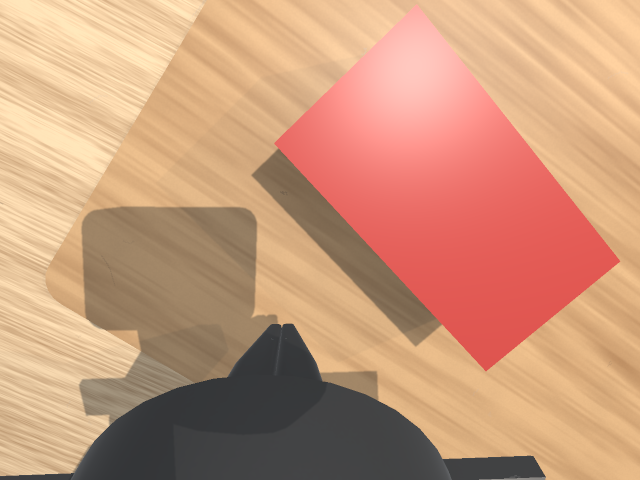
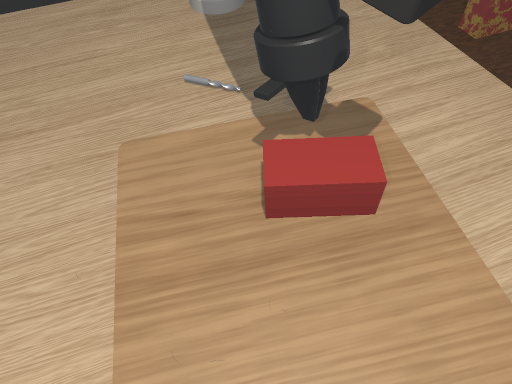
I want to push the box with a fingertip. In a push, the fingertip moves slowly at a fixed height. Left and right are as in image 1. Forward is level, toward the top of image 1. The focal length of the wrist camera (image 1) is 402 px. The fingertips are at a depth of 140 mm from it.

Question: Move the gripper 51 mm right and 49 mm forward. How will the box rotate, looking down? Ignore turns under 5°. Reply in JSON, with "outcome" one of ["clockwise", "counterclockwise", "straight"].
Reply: {"outcome": "straight"}

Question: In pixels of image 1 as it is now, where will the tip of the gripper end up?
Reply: [435, 198]
